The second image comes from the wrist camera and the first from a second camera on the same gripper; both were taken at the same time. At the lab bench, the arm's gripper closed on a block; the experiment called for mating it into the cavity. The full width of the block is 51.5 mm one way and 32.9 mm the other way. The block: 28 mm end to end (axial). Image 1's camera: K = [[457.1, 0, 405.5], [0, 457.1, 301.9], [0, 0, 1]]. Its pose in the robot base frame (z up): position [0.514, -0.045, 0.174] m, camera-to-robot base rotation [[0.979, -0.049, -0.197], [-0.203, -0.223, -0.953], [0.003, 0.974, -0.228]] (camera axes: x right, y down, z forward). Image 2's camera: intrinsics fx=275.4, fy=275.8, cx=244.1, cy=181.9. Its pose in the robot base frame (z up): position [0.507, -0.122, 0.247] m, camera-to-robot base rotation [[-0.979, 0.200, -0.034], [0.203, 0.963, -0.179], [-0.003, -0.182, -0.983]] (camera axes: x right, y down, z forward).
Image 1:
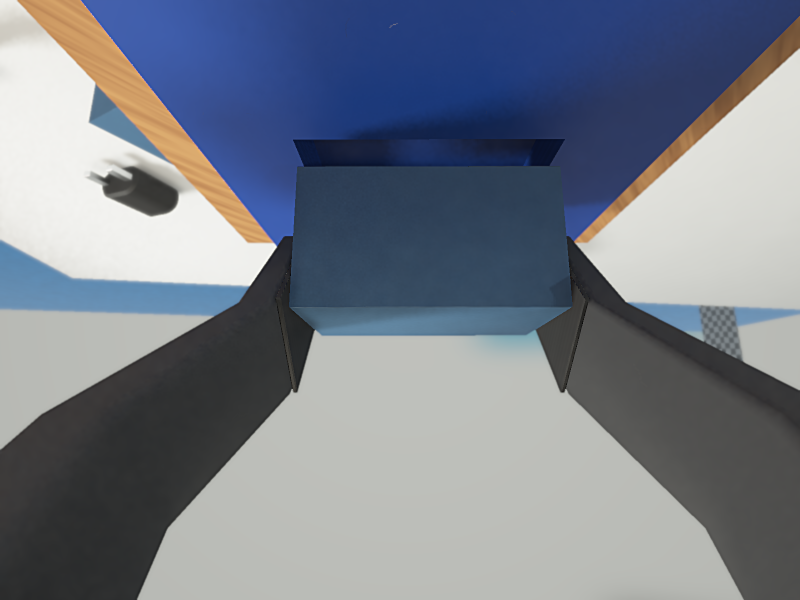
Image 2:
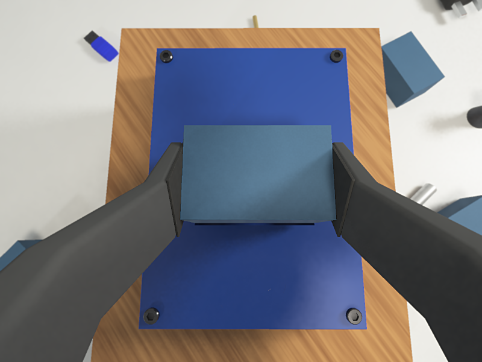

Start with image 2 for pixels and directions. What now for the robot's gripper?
It's lined up and straight, so push it straight in.
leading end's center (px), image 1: [425, 202]
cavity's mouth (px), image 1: [425, 182]
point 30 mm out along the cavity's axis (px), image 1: [427, 307]
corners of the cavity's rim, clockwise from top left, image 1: [292, 139], [565, 138], [521, 213], [323, 213]
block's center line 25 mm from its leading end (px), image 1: [426, 308]
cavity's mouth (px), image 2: [254, 186]
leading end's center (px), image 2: [254, 185]
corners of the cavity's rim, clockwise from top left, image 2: [197, 150], [311, 149], [314, 225], [194, 225]
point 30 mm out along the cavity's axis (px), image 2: [257, 172]
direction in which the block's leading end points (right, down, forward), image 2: [0.00, 0.18, 0.98]
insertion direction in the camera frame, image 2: [0.00, 0.18, 0.98]
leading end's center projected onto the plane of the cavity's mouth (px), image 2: [254, 187]
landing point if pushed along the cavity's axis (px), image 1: [425, 181]
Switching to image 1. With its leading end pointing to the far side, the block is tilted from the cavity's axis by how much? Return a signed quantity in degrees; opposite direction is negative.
0
